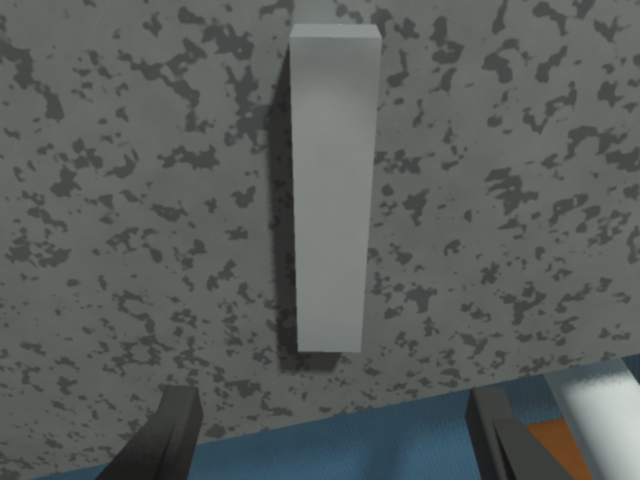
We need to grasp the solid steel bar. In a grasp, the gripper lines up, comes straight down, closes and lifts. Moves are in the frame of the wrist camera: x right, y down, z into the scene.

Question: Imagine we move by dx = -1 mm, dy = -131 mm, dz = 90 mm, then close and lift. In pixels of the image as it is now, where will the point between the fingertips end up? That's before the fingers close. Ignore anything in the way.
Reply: [325, 26]

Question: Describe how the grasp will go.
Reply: It swings in the fingers, since they grip too far from its center of mass.
